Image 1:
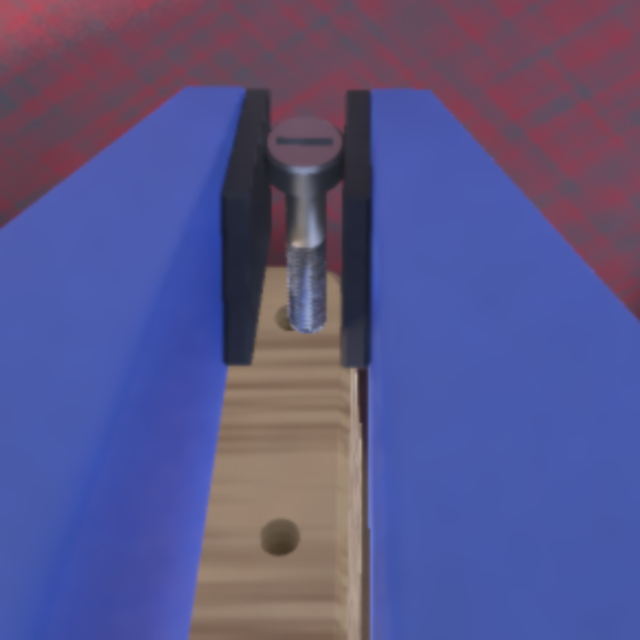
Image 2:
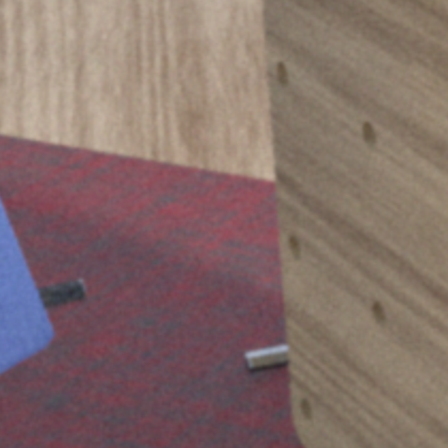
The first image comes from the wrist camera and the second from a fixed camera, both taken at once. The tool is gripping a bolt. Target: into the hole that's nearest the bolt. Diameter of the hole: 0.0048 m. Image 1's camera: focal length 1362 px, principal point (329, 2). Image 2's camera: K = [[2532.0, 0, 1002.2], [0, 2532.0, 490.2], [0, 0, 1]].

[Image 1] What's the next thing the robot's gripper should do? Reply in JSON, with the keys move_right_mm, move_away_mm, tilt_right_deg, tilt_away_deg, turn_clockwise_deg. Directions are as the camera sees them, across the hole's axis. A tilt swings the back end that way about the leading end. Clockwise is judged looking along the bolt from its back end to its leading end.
{"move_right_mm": -5.8, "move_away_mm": -1.1, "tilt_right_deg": -3, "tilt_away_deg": 0, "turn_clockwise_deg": 0}
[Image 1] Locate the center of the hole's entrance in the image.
(279, 537)
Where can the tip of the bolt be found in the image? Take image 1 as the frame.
(307, 319)
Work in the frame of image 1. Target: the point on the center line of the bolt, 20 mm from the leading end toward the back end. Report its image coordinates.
(305, 177)
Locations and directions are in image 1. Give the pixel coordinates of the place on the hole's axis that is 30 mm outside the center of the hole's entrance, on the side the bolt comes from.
(257, 377)
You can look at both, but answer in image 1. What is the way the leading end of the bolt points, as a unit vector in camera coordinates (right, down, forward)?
[0.00, 0.80, 0.60]
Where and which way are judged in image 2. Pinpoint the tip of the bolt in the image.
(82, 289)
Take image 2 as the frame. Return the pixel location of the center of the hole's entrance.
(295, 248)
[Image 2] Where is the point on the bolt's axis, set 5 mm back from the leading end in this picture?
(53, 295)
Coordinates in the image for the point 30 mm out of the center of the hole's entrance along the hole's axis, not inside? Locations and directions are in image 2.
(132, 283)
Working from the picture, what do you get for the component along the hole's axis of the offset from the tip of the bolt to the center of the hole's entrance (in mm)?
36.7 mm
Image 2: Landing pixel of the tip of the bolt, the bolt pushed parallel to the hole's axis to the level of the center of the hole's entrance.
(282, 247)
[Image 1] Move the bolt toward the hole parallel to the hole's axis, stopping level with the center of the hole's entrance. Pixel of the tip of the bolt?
(327, 521)
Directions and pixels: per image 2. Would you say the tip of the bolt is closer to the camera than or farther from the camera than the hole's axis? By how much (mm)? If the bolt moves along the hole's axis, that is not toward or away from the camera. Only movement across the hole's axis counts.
Farther, 5.9 mm
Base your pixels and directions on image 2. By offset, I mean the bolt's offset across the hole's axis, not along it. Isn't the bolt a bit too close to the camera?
No
